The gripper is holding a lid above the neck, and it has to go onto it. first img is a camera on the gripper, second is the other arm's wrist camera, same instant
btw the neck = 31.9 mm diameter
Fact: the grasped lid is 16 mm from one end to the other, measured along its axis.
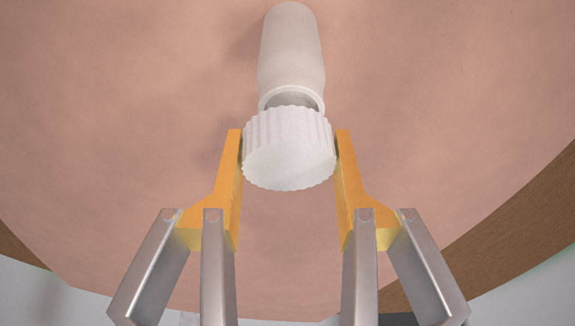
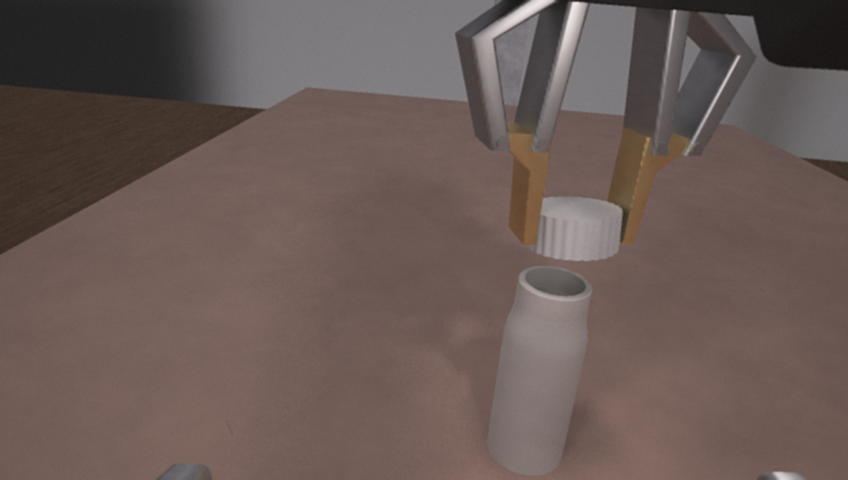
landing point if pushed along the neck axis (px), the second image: (563, 285)
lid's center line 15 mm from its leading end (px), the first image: (289, 165)

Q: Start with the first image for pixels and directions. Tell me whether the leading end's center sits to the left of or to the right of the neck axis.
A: left

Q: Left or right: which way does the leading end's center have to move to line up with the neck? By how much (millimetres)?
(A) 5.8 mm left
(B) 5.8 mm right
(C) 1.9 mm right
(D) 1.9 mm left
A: C

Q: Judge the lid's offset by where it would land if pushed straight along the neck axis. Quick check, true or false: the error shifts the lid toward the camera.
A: True

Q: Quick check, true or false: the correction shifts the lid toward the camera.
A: False
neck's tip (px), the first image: (291, 112)
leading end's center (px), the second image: (571, 245)
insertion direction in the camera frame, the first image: [0.00, -0.78, 0.63]
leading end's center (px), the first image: (287, 135)
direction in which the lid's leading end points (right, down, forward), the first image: [-0.06, -0.84, 0.54]
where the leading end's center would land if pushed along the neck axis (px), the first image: (287, 106)
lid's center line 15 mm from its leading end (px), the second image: (573, 210)
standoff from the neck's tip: 19.1 mm

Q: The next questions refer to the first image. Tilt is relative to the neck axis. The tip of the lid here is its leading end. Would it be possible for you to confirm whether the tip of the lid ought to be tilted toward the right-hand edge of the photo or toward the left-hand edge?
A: It ought to be tilted toward the right-hand edge.

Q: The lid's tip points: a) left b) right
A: a
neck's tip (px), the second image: (555, 281)

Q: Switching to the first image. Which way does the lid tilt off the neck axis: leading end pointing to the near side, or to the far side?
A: near side

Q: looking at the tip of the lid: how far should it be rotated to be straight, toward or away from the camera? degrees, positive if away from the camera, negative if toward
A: +6°
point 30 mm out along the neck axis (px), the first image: (291, 161)
